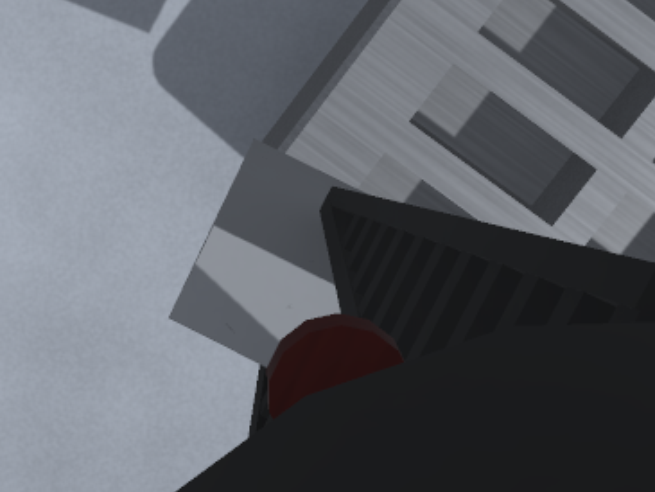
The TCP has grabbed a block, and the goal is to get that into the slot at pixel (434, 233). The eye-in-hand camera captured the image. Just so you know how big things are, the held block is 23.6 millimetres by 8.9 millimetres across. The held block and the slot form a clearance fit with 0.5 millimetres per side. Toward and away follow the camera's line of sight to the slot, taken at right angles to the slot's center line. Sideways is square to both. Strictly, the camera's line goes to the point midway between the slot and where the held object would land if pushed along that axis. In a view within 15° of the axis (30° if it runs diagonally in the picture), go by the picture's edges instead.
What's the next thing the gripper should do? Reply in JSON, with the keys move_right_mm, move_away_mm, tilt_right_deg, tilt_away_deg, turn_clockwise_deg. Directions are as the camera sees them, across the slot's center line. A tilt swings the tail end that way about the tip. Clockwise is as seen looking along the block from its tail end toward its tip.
{"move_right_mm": 11.7, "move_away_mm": 13.4, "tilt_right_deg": 3, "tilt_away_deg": 6, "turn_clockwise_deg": 11}

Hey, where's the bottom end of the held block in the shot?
[322, 210]

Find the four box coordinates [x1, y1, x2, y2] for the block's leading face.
[224, 138, 423, 283]

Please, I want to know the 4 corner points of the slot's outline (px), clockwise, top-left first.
[385, 152], [528, 256], [483, 313], [341, 209]

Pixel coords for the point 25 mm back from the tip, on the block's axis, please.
[321, 252]

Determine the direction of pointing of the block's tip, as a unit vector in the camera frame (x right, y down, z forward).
[0.11, -0.05, 0.99]

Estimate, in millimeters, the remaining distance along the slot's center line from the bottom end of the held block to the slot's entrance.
13 mm

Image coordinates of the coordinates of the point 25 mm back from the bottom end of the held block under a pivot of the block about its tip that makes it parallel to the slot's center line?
[343, 269]

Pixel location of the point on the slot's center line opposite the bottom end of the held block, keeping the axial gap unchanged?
[452, 261]

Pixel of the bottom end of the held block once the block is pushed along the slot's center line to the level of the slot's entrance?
[314, 186]
